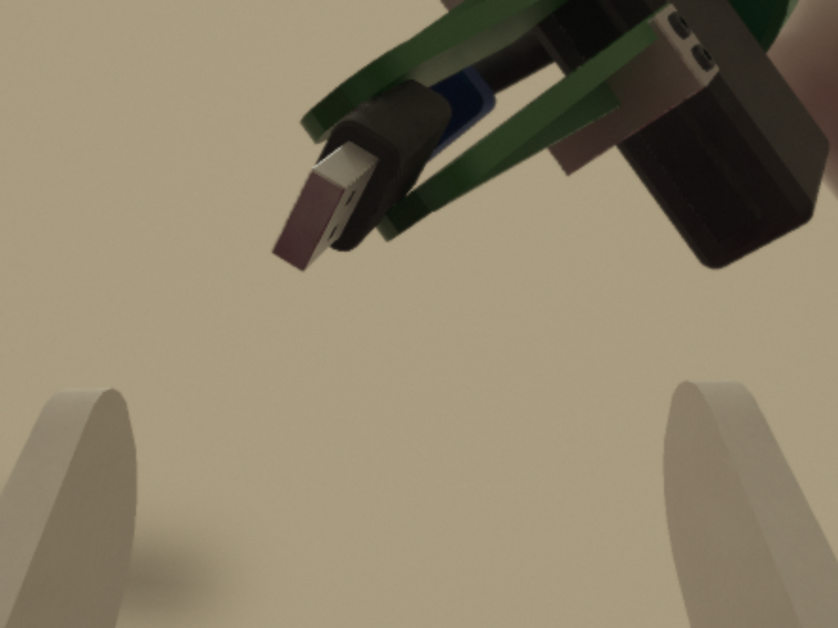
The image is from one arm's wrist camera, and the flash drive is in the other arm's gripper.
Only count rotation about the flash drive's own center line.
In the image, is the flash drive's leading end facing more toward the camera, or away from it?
Toward

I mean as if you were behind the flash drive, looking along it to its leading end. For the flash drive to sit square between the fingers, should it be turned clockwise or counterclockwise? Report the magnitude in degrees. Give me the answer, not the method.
24 degrees counterclockwise

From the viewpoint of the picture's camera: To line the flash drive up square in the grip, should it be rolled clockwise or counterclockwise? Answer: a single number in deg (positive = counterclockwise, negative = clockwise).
-24
